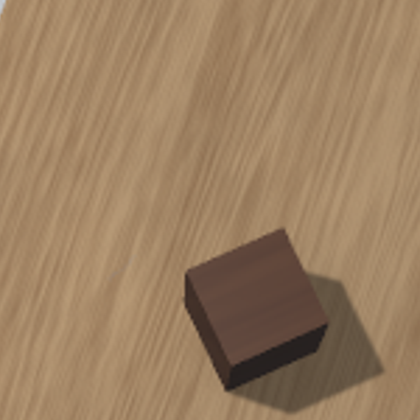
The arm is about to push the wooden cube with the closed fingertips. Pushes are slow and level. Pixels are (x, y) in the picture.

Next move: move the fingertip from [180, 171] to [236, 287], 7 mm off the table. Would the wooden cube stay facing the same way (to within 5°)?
Yes.
